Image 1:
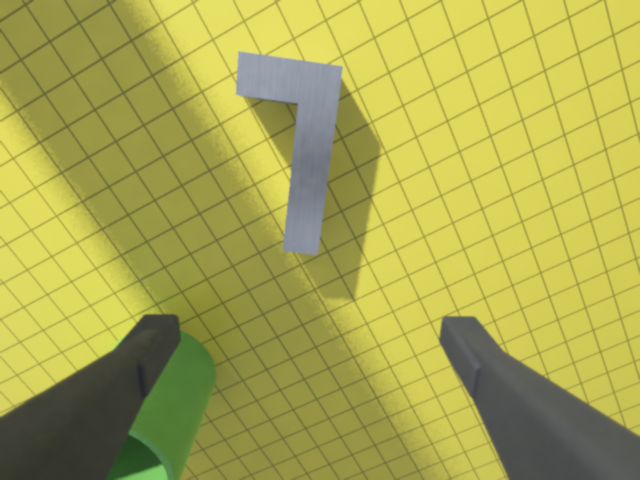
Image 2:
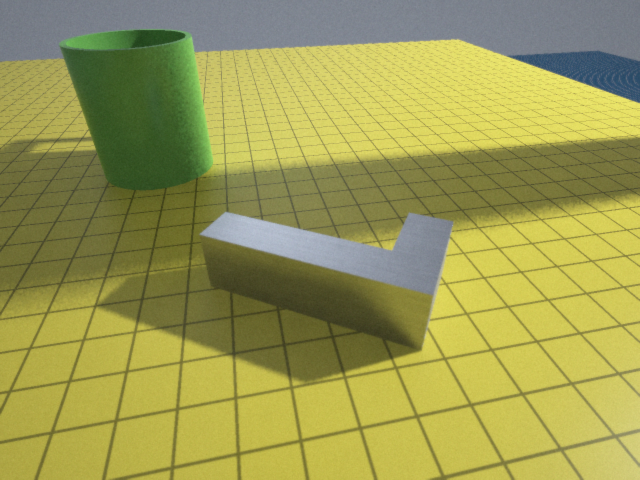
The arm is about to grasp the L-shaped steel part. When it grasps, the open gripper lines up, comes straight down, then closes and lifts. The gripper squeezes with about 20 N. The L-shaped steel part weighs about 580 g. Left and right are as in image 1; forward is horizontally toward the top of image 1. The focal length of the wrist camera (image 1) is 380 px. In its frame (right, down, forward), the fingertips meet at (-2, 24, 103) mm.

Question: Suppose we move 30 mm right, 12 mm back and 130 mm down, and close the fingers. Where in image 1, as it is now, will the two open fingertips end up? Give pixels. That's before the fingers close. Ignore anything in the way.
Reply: (304, 232) and (419, 234)

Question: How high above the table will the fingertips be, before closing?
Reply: 9 mm

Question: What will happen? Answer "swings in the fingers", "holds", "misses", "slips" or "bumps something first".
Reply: bumps something first

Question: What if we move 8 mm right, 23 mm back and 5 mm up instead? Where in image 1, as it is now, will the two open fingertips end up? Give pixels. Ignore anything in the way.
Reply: (212, 412) and (466, 413)

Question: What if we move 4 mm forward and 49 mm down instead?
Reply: (221, 253) and (401, 255)

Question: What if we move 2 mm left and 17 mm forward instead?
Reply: (166, 269) and (439, 272)

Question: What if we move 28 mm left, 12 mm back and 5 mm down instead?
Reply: (94, 355) and (335, 356)

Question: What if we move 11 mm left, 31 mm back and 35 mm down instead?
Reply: (191, 353) and (374, 354)

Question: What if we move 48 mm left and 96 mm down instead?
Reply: (148, 230) and (287, 232)

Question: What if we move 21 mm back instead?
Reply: (188, 392) and (432, 392)

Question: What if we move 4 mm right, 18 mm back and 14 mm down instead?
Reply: (214, 356) and (433, 357)
